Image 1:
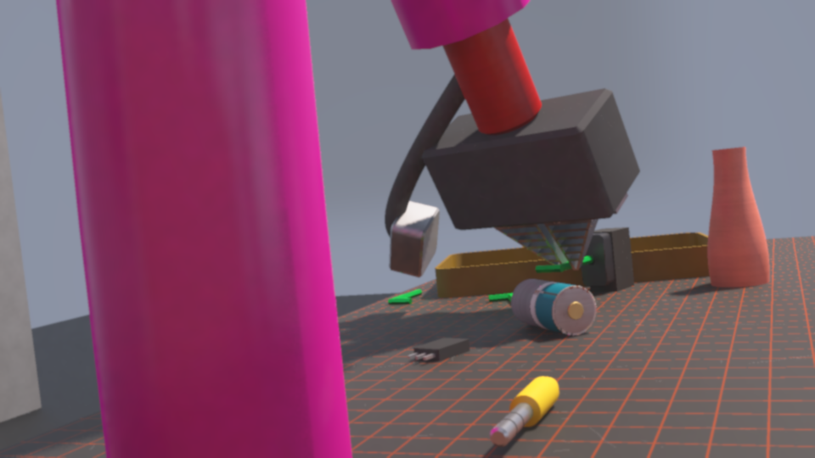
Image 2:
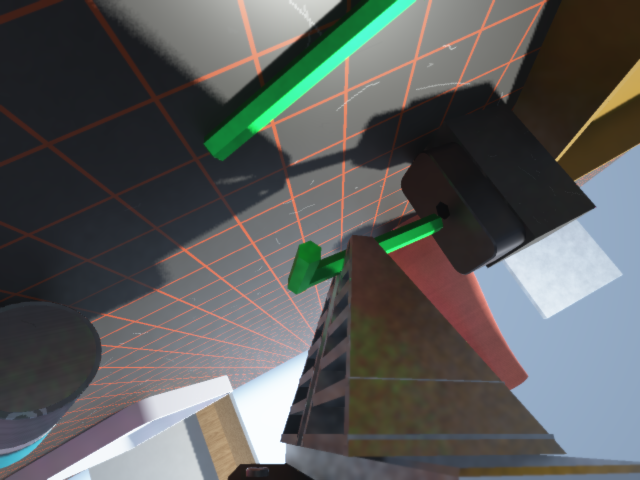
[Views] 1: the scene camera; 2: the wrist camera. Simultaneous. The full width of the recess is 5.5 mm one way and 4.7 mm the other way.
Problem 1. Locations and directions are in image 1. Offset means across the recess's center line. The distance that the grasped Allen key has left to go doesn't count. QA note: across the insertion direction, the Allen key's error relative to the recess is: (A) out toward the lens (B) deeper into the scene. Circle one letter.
A

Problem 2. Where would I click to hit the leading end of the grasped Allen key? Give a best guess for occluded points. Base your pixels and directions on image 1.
(590, 259)

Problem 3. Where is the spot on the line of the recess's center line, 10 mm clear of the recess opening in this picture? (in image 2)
(415, 221)

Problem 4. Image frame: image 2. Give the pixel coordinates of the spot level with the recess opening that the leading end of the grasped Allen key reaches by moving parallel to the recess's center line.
(445, 218)

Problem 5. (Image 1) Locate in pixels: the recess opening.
(591, 261)

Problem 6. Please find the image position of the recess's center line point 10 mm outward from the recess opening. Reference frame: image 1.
(584, 263)

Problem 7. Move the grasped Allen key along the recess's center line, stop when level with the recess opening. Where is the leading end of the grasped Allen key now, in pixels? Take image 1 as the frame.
(592, 258)

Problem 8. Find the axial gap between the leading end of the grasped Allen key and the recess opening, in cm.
0.3 cm

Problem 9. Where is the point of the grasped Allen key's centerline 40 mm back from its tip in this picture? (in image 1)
(560, 267)

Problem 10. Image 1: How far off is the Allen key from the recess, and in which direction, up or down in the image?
2 mm up

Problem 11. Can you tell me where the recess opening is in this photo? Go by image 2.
(442, 210)

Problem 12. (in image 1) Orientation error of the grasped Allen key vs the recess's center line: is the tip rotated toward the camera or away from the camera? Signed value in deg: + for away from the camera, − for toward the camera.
0.0

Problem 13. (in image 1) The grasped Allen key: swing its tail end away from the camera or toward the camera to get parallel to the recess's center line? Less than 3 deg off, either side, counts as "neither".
neither

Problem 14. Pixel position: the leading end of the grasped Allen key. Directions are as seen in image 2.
(437, 221)

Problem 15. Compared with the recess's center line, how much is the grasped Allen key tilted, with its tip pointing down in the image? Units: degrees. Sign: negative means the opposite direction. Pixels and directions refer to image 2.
0.0

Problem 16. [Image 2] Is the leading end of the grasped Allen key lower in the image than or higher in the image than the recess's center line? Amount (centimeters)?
lower, 0.2 cm

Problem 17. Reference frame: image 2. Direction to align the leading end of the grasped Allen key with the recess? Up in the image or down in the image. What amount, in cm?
up, 0.2 cm
